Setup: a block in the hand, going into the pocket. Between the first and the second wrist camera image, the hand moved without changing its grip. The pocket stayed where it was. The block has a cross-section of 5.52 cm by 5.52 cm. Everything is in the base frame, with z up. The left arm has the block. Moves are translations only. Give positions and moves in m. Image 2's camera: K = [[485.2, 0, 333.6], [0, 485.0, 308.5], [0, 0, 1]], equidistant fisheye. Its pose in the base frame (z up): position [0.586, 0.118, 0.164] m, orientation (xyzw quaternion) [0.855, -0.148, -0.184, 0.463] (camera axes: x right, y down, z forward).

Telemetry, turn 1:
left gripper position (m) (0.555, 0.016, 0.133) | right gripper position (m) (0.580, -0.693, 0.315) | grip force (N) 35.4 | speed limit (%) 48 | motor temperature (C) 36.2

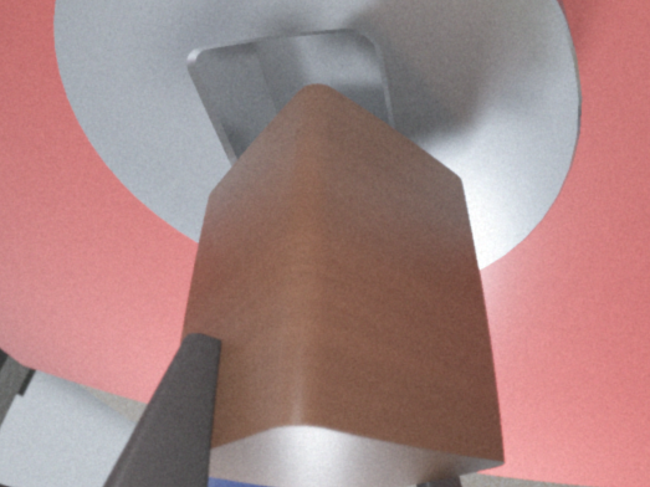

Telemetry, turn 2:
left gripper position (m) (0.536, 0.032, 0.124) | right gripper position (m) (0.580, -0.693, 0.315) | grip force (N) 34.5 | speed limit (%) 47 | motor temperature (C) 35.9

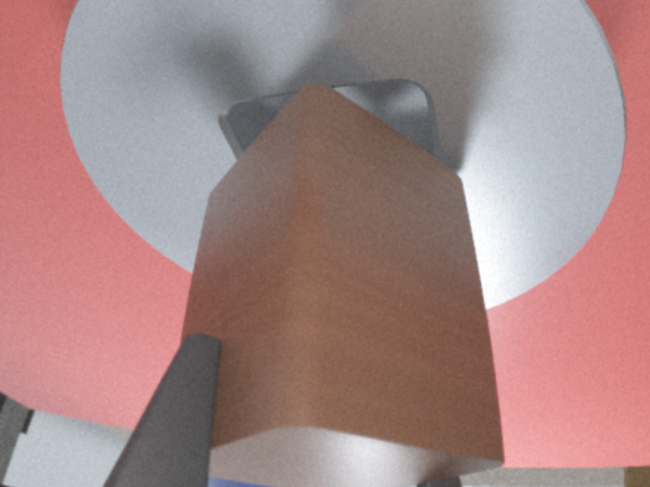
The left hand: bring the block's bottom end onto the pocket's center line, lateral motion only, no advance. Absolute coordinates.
(0.536, 0.030, 0.124)
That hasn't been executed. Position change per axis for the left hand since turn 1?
(-0.019, 0.016, -0.009)
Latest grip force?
34.5 N
